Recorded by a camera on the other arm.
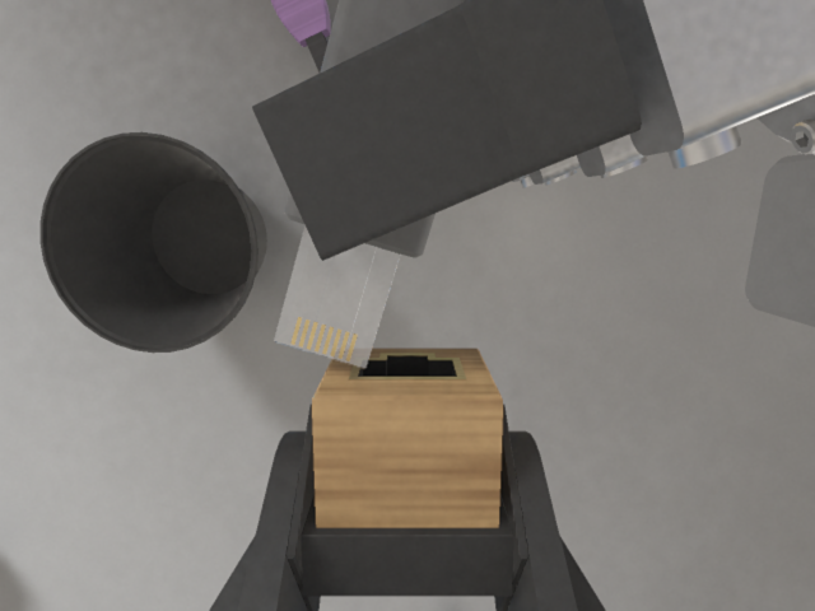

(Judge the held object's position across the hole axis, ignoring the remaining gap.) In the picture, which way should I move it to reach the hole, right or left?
right
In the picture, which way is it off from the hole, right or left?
left
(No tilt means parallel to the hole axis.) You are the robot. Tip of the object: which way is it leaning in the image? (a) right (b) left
b
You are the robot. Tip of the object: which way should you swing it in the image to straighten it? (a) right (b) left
a
